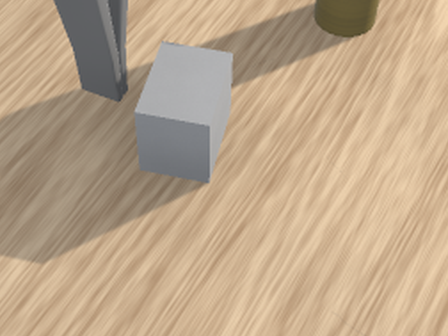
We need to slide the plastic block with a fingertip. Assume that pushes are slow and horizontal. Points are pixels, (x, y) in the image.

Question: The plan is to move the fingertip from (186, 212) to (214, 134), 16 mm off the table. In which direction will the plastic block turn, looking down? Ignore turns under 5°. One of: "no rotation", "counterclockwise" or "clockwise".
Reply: counterclockwise

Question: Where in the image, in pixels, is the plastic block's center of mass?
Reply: (185, 112)
